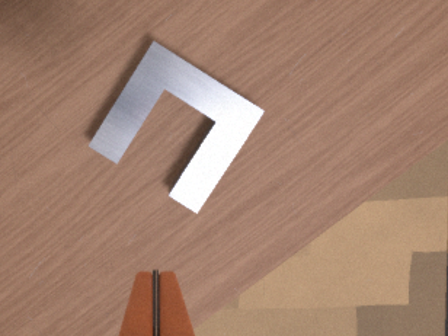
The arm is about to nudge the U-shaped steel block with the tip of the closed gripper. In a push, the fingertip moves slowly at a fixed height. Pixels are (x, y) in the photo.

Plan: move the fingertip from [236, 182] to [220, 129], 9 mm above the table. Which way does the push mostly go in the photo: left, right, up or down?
up

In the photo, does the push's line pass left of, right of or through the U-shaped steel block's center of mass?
Right of it

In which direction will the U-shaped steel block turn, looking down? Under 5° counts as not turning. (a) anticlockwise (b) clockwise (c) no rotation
a
